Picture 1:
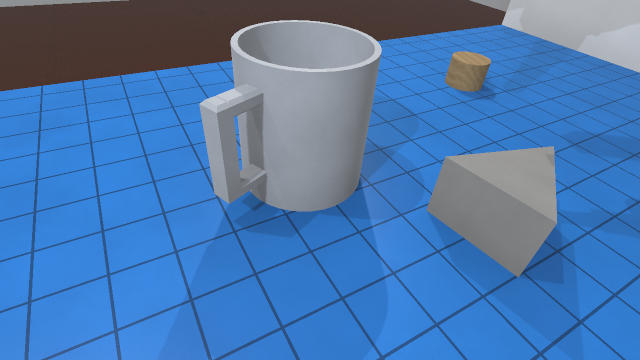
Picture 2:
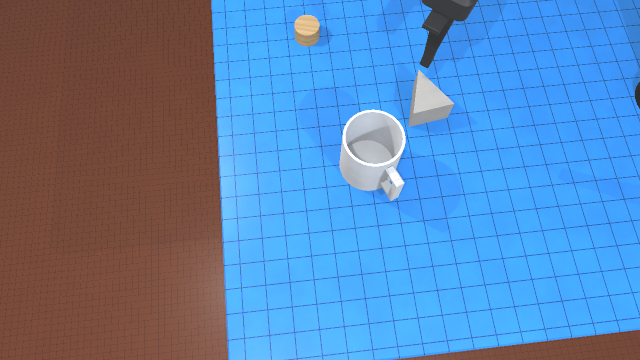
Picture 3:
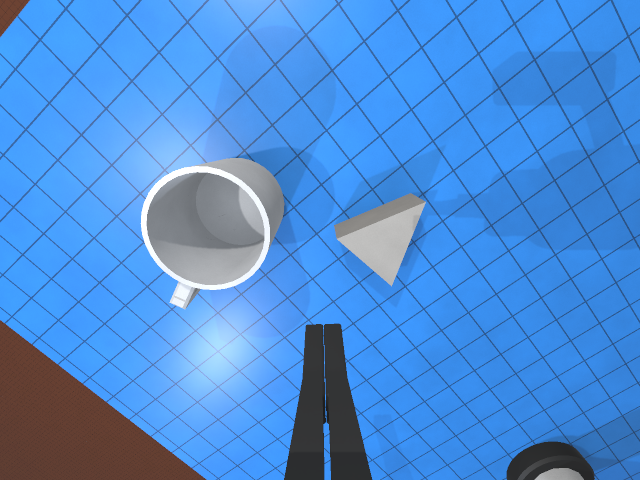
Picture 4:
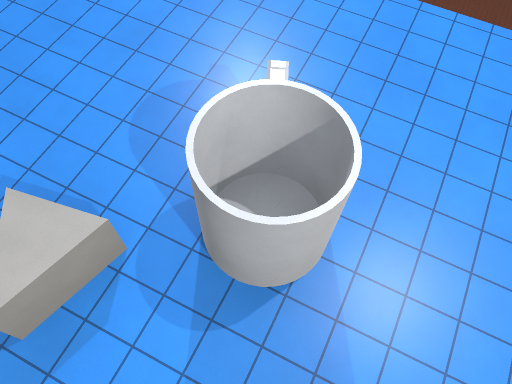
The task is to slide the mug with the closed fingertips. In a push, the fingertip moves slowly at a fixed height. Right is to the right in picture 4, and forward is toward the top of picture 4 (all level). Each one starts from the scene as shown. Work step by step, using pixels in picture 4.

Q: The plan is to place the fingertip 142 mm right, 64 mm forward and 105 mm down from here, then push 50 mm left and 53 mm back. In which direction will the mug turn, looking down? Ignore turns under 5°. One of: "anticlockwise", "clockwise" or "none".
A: Center of mass: (268, 187)
Path: (399, 90) to (313, 172)
Looking along the push, its line passes 22 mm left of the center of mass.
Pushing on the left turns it clockwise.
Answer: clockwise

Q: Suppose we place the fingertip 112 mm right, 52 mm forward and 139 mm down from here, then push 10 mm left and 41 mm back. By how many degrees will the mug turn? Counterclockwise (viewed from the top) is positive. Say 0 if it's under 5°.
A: Center of mass: (268, 187)
Path: (334, 144) to (323, 205)
Looking along the push, its line passes 32 mm left of the center of mass.
Pushing on the left turns it clockwise.
Answer: -34

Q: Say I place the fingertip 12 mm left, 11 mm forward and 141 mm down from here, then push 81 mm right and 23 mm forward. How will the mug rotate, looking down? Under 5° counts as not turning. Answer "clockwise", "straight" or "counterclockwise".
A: Center of mass: (268, 187)
Path: (115, 203) to (262, 169)
Looking along the push, its line passes 13 mm left of the center of mass.
Pushing on the left turns it clockwise.
Answer: clockwise
